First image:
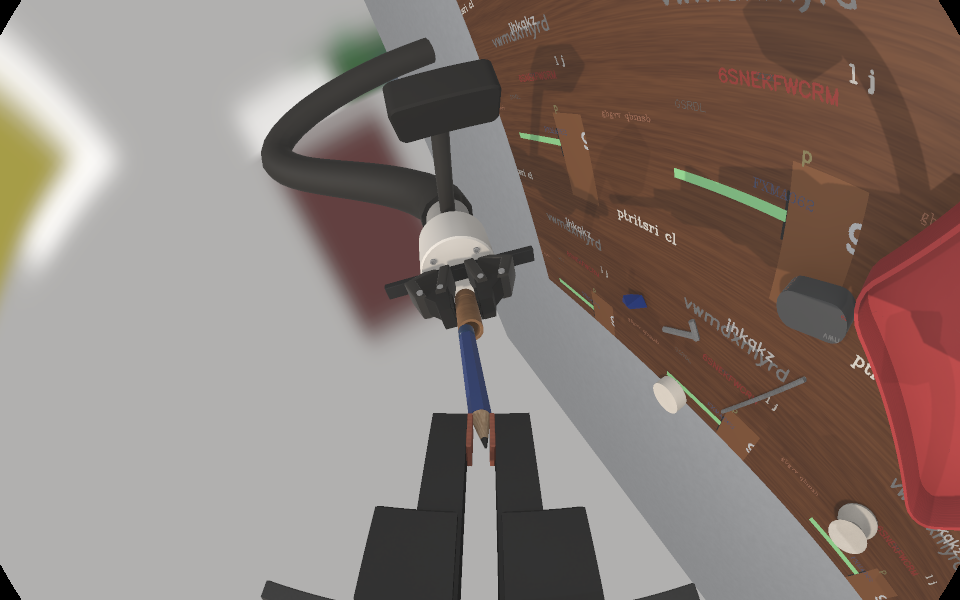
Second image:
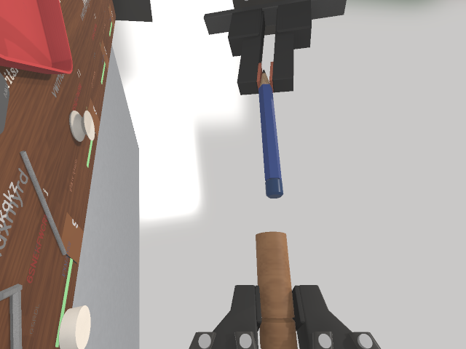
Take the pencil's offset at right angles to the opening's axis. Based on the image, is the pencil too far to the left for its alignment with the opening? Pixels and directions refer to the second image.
No
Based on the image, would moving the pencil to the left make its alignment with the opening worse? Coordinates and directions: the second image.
No
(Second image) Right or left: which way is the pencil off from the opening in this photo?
It's off to the right.
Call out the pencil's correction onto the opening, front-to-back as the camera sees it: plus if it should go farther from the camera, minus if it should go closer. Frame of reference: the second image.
+10.0 mm
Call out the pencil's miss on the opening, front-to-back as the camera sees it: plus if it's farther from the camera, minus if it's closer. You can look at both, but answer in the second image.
-10.0 mm
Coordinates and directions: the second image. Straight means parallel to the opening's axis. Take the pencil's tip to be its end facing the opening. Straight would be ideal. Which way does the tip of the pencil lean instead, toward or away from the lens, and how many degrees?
Away from the lens, 3°
